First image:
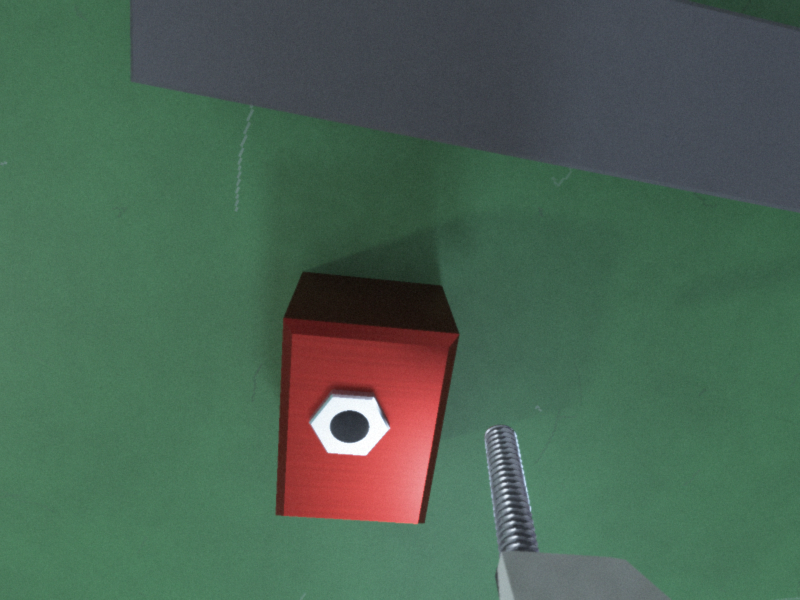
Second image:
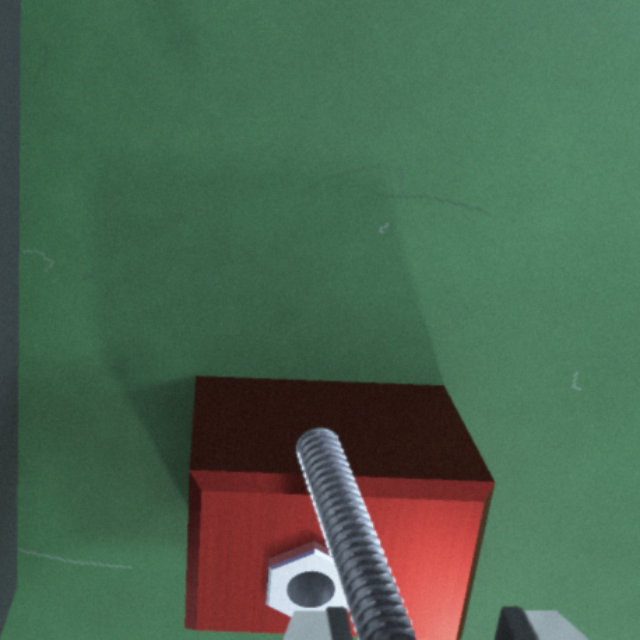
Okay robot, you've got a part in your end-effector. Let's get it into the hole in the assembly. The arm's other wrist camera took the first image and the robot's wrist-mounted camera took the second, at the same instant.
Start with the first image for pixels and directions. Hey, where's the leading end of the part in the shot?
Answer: (499, 435)
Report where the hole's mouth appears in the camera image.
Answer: (349, 426)
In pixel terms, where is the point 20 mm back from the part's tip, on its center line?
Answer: (515, 530)
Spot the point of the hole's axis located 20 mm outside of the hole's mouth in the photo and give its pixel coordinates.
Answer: (343, 508)
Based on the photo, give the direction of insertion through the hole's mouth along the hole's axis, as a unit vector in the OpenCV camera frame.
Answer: [-0.05, -0.37, 0.93]
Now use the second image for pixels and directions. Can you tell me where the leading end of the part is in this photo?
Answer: (316, 443)
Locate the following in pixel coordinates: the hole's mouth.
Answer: (310, 589)
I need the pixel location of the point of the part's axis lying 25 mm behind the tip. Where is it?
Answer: (378, 612)
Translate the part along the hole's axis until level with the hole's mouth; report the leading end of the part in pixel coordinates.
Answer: (315, 436)
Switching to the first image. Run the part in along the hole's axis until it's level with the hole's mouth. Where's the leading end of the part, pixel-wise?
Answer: (498, 430)
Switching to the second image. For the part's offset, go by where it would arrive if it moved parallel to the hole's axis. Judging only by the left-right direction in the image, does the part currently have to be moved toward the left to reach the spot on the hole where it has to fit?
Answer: Yes
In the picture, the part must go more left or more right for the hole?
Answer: More left
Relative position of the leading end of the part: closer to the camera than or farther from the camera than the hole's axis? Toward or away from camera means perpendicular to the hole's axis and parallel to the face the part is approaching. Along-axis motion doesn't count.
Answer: closer
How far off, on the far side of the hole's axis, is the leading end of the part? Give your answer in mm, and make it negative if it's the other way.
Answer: -28
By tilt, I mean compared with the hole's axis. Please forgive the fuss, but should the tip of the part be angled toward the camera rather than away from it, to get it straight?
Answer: No
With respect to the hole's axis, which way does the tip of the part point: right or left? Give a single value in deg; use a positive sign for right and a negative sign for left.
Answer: -7
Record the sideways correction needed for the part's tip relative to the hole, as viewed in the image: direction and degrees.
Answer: Right, 7°
